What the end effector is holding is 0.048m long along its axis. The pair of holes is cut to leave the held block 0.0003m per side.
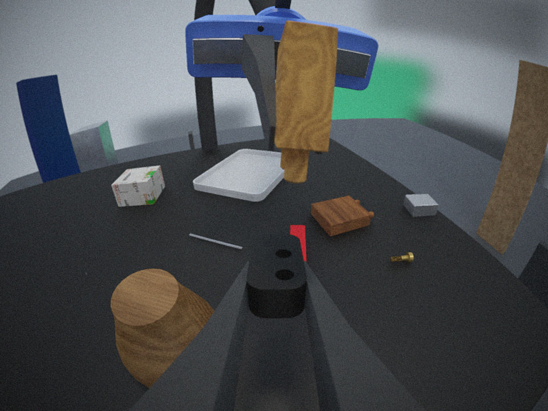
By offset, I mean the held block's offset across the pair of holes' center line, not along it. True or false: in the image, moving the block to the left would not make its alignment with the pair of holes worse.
True
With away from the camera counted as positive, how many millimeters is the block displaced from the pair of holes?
-6 mm
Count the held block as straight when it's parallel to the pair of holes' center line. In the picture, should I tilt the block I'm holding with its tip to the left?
No
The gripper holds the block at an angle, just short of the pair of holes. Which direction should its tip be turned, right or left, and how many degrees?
Right, 5 degrees
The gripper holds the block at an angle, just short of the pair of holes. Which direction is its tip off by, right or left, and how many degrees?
Left, 5 degrees
